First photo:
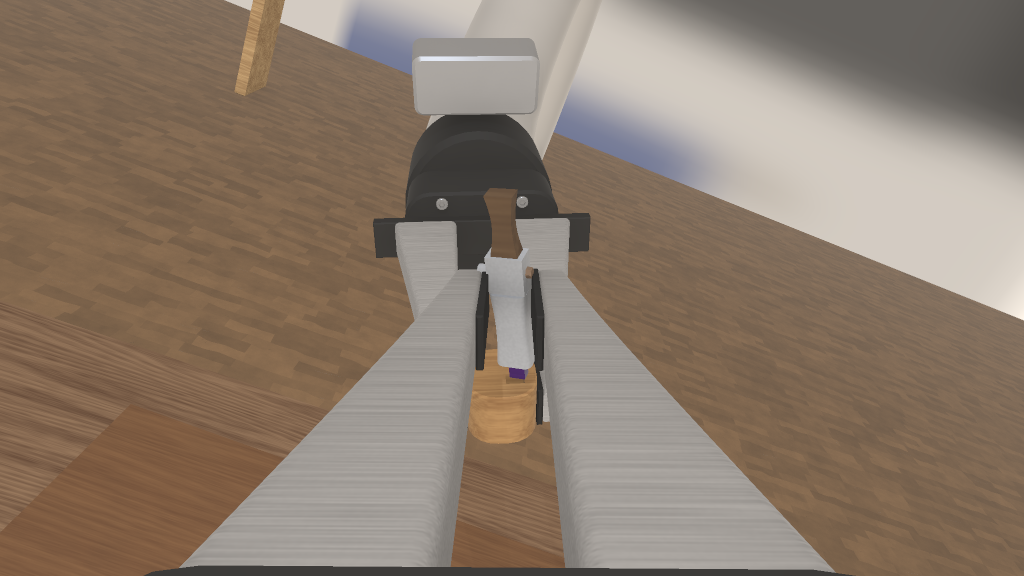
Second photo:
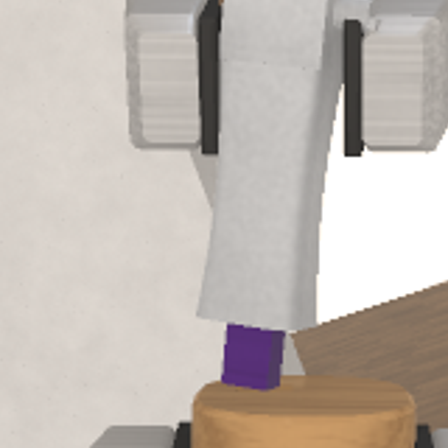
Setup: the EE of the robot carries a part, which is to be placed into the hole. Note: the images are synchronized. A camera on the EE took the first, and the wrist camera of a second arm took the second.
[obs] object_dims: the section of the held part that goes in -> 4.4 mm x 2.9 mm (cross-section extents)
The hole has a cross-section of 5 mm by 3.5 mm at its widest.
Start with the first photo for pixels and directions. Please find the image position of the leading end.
x=519, y=375
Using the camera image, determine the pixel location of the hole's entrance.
x=515, y=379
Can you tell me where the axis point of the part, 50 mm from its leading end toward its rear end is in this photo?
x=502, y=208
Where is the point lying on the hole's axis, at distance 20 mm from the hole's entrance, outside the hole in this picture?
x=515, y=317
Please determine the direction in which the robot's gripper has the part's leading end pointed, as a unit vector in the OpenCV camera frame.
[0.08, 0.84, 0.53]
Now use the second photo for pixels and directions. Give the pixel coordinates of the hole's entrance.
x=264, y=387
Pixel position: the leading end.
x=250, y=385
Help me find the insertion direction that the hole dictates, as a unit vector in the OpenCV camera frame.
[-0.01, 0.98, 0.18]
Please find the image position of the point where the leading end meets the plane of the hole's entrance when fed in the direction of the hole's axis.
x=250, y=389
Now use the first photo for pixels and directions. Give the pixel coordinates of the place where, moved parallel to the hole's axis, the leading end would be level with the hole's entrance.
x=519, y=376
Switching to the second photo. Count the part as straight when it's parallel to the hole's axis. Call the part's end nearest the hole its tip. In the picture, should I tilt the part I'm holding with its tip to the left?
No
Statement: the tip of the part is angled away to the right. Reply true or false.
false
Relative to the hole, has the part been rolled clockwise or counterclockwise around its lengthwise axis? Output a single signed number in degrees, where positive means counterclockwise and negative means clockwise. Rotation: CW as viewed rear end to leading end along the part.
-22.6
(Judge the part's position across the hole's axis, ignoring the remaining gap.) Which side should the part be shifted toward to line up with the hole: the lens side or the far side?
the far side
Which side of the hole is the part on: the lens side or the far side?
the lens side
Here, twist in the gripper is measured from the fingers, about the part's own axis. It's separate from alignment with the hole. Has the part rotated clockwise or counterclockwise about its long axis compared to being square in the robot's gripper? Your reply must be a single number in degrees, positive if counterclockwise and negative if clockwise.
-17.8
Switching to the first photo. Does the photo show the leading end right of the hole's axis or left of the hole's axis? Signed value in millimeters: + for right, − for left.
+1
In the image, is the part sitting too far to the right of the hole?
Yes
